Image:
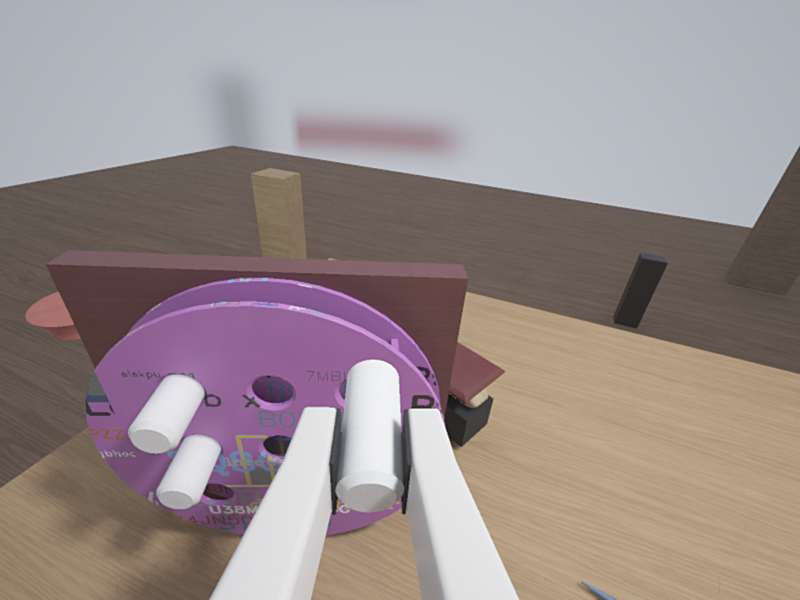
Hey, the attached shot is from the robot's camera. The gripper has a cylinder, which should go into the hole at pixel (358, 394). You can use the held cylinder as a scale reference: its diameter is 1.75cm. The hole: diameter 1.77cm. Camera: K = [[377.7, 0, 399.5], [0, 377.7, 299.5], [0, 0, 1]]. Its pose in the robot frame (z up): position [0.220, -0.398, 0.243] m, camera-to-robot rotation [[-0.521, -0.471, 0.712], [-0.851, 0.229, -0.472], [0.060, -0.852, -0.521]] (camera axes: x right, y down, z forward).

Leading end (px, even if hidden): (373,374)
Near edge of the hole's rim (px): (359,379)
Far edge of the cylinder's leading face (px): (372,388)
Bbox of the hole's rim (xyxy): [338, 379, 379, 408]
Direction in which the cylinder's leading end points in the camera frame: [-0.04, -0.55, 0.83]
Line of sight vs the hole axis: 46 degrees
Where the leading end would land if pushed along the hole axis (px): (374,338)

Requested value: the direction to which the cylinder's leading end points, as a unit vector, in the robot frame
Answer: [0.87, -0.48, 0.04]

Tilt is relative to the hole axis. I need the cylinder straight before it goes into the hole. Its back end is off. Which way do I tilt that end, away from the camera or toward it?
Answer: Toward the camera.

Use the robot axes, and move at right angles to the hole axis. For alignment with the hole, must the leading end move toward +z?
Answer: No

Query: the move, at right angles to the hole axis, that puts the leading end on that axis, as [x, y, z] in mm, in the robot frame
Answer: [2.9, 5.1, -30.9]

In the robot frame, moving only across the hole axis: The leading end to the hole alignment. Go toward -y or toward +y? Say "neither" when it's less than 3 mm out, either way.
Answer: +y

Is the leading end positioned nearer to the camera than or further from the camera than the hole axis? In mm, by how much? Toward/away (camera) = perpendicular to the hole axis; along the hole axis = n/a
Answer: 31.1 mm nearer
